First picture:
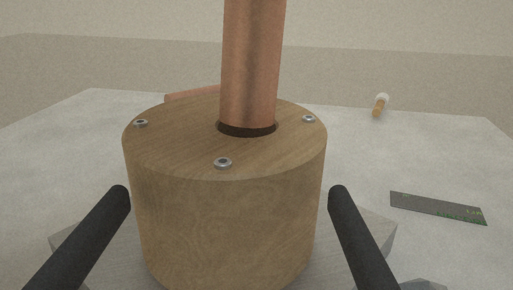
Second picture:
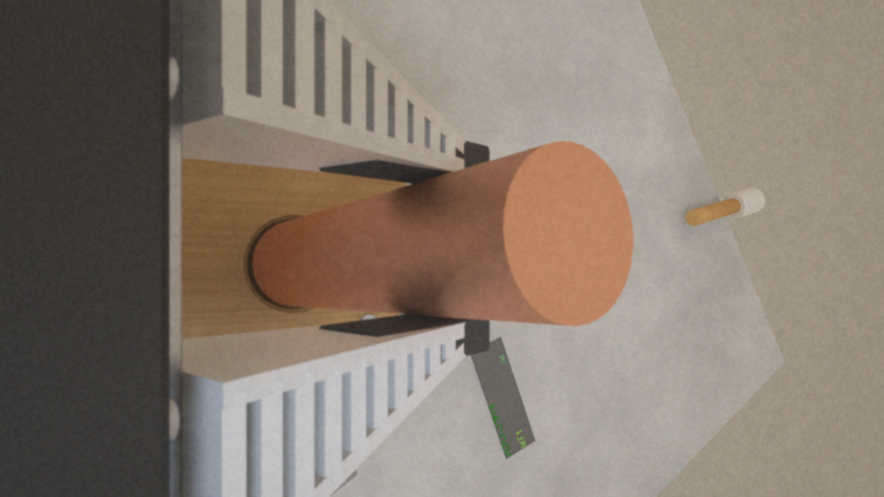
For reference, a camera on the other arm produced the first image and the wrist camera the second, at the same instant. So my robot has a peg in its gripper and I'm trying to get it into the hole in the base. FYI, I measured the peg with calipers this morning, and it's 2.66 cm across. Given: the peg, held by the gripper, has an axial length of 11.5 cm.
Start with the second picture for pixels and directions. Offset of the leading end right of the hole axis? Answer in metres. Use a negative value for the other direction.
0.000

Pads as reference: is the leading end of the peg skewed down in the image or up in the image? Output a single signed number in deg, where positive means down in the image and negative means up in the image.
3.5

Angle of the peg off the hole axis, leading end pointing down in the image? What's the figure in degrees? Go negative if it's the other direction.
2.0

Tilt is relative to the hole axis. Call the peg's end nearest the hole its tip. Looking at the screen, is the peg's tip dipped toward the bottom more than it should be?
Yes

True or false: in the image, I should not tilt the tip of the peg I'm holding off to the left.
True

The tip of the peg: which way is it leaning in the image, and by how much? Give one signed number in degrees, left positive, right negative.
8.2°
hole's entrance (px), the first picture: [246, 124]
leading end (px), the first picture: [246, 120]
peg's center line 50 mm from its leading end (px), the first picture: [255, 8]
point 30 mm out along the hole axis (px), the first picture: [247, 61]
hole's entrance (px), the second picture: [294, 263]
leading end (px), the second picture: [295, 263]
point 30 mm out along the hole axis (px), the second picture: [318, 263]
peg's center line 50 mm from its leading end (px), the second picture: [369, 255]
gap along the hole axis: 0.002 m
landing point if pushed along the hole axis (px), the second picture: [294, 263]
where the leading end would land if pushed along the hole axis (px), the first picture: [246, 124]
